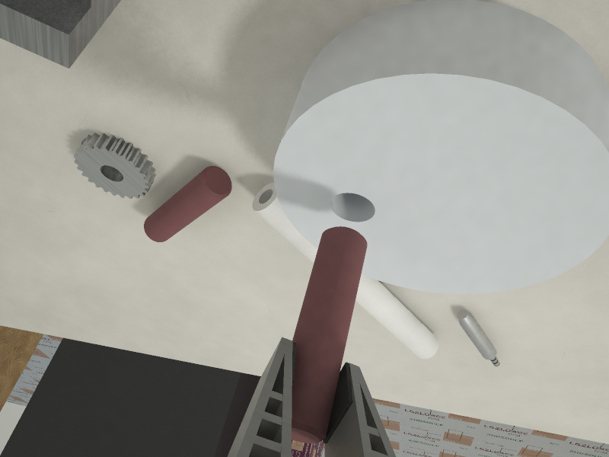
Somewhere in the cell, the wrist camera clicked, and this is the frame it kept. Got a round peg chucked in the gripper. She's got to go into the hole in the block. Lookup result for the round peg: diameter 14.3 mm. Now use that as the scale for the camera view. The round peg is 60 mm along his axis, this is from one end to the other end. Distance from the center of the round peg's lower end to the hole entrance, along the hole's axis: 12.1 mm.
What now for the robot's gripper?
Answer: It's lined up and straight, so guide it straight in.
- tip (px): (345, 238)
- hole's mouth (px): (352, 207)
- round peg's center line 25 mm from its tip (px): (327, 309)
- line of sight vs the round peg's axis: 56.0°
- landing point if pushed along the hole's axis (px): (352, 207)
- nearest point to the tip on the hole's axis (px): (344, 238)
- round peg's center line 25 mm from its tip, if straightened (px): (327, 309)
